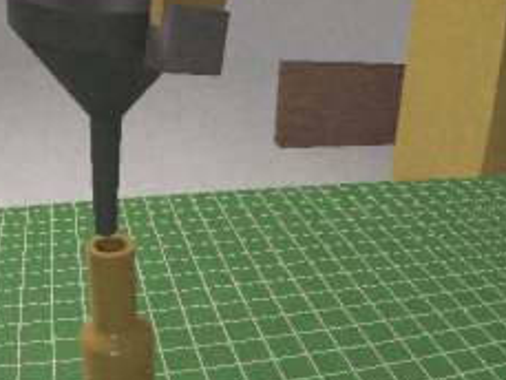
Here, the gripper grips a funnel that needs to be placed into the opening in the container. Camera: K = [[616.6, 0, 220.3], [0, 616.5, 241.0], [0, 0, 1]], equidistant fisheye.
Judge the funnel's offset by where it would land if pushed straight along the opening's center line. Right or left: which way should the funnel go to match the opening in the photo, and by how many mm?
Right, 1.4 mm
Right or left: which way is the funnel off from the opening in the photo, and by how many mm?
Left, 1.4 mm
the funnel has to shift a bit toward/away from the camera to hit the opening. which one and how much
away, 3.4 mm
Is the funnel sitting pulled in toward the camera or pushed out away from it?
Pulled in toward the camera, 3.4 mm.
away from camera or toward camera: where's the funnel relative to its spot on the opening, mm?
toward camera, 3.4 mm
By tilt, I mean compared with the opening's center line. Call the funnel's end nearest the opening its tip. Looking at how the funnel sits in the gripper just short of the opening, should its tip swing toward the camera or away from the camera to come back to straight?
Its tip should swing 14° toward the camera.
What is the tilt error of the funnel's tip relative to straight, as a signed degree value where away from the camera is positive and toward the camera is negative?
+14°
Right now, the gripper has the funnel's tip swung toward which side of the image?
Left
